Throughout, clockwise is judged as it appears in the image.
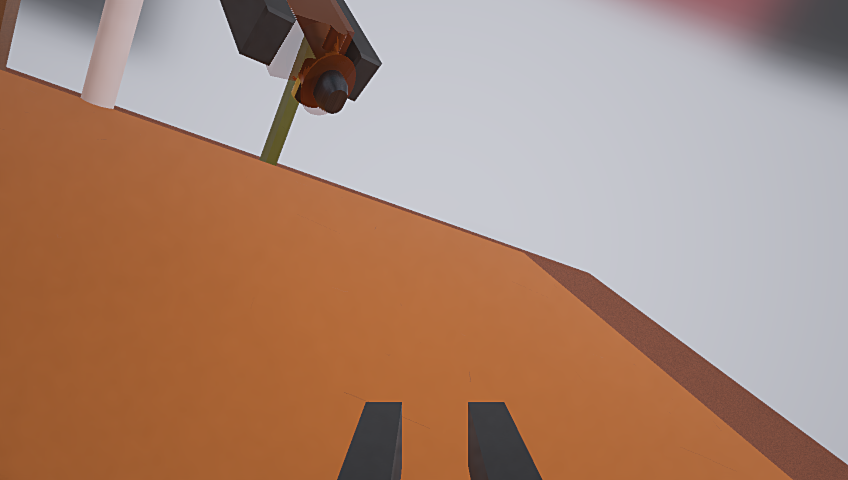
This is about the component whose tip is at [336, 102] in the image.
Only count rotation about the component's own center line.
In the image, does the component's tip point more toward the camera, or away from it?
Toward
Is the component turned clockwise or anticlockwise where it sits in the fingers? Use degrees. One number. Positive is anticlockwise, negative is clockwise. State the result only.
10.0
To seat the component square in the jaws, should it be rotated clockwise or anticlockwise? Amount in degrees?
Clockwise, 10.0°
